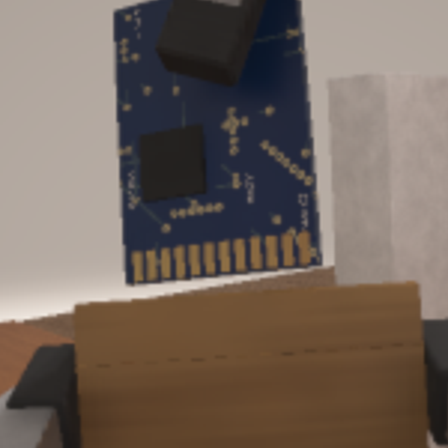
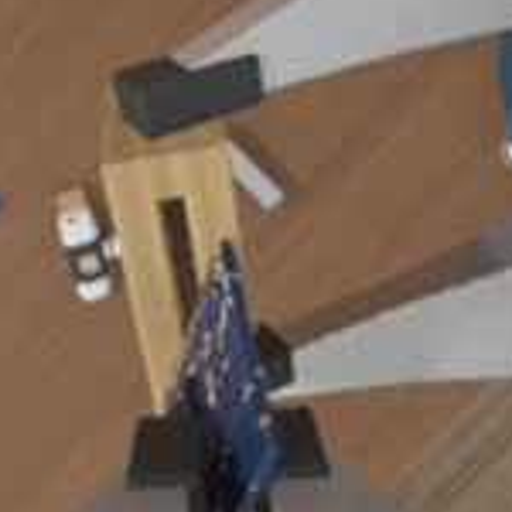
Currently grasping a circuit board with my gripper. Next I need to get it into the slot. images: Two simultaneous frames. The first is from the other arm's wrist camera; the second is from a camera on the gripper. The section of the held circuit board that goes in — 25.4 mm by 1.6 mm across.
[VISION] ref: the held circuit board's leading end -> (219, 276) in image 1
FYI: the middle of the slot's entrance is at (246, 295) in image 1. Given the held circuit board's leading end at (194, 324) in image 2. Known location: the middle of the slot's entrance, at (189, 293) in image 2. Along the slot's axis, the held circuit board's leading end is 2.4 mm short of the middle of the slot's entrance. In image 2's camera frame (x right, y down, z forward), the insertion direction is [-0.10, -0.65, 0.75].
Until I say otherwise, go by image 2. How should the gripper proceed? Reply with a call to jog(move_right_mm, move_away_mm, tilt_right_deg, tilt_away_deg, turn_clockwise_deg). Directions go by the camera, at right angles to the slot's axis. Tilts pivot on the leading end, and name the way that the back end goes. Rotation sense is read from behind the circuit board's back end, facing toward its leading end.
jog(-0.1, -3.0, 0, 0, -25)

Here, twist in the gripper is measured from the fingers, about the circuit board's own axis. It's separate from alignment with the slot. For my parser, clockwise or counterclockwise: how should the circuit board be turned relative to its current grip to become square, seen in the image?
counterclockwise

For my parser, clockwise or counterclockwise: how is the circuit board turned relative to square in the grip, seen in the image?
clockwise
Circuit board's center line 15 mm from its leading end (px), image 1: (211, 152)
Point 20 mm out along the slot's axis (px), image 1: (235, 130)
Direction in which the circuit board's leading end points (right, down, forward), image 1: [0.07, 1.00, 0.00]
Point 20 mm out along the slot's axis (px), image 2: (204, 396)
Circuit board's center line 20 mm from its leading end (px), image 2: (211, 431)
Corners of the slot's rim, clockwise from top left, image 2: (160, 203), (185, 199), (215, 373), (194, 377)
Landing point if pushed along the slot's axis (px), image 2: (193, 313)
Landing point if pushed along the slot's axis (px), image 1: (220, 296)
